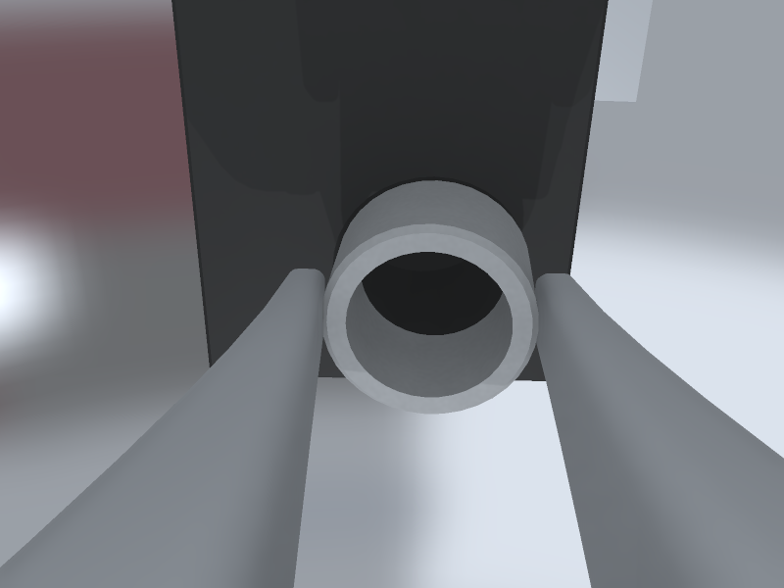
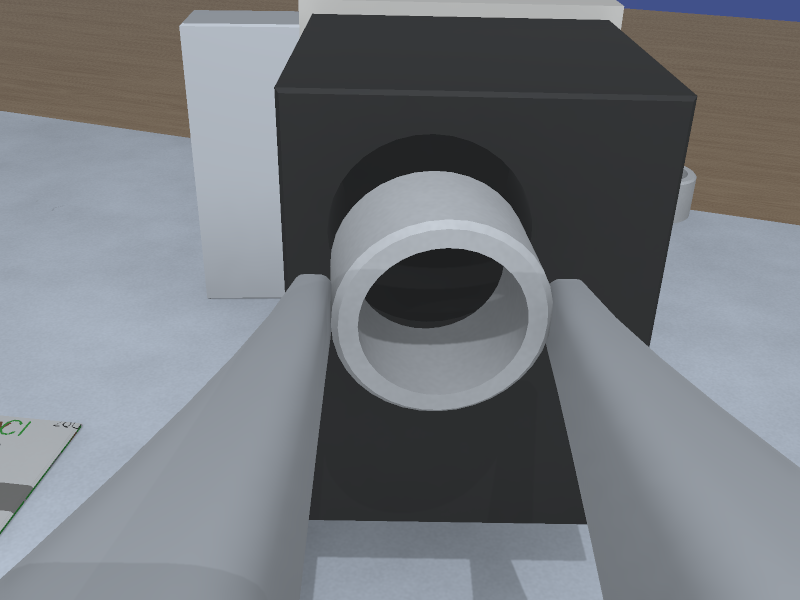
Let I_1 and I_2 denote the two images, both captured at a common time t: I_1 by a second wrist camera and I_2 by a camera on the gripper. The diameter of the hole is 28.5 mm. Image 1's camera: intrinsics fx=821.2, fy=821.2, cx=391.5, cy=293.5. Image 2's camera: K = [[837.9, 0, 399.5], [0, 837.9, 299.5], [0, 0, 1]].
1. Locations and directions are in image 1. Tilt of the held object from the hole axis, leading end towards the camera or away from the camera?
away
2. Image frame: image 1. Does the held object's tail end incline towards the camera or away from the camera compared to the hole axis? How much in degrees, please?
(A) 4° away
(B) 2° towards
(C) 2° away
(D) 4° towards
B
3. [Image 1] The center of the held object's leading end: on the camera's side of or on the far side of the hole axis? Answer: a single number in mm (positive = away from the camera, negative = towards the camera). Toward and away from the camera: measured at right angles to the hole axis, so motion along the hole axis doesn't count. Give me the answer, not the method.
-2.2
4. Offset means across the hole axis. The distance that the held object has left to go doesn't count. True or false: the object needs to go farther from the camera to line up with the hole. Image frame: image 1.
True
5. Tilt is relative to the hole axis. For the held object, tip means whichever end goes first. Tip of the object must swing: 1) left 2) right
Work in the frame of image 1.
1
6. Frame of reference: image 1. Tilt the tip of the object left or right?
Left
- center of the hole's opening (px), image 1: [430, 268]
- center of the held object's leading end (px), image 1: [433, 271]
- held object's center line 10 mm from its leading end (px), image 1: [430, 305]
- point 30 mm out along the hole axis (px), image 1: [440, 387]
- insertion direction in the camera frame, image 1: [0.00, -0.48, 0.88]
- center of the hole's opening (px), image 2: [429, 233]
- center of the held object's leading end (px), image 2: [429, 264]
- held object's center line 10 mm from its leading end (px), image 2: [438, 301]
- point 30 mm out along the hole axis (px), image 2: [437, 347]
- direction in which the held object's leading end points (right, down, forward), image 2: [-0.08, -0.50, 0.86]
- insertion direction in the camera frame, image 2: [0.00, -0.48, 0.88]
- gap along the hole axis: 5.3 mm
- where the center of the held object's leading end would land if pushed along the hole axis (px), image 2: [428, 247]
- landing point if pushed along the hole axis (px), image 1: [431, 255]
